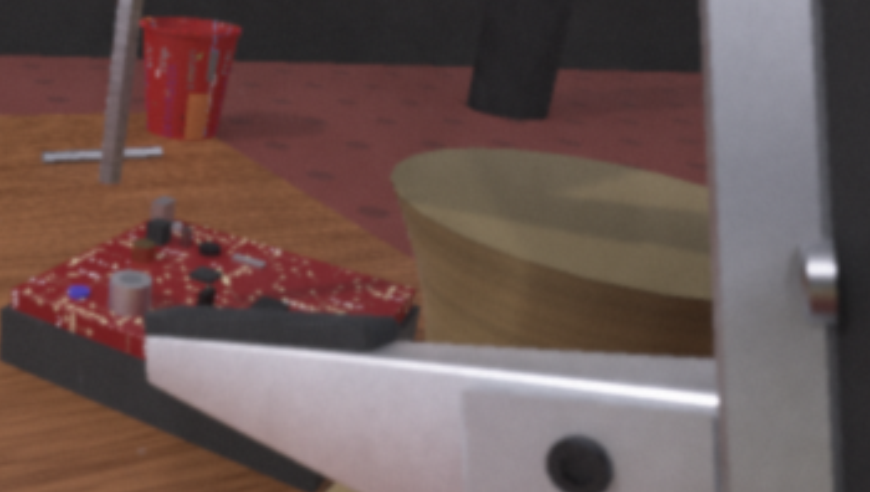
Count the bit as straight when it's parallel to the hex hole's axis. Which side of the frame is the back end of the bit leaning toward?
Right
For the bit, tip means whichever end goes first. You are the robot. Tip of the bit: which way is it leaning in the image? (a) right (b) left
b
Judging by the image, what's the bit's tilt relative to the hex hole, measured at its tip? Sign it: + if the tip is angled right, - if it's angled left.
-3°
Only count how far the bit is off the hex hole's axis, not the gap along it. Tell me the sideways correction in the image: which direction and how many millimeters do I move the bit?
Right, 7 mm
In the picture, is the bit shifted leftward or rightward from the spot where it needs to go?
It's shifted leftward.
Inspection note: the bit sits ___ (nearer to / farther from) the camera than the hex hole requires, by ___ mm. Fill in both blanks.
Nearer to, 8 mm
